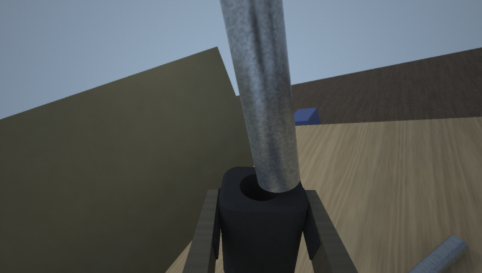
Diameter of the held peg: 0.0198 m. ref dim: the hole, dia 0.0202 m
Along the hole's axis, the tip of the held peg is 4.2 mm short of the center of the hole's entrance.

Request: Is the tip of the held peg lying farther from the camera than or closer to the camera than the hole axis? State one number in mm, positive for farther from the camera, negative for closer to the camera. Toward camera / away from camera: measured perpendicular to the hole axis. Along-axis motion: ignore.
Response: -0.1
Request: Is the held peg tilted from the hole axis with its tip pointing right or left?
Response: right
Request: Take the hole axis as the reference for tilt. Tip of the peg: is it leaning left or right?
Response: Right.
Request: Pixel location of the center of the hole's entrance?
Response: (260, 186)
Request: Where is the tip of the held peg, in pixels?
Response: (279, 181)
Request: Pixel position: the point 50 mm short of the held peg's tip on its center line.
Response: (262, 73)
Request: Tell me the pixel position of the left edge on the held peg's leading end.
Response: (262, 182)
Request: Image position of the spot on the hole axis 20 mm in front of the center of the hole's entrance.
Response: (261, 150)
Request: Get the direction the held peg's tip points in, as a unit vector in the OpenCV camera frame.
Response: [0.20, 0.90, 0.40]
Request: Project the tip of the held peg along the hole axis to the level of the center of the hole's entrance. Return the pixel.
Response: (278, 188)
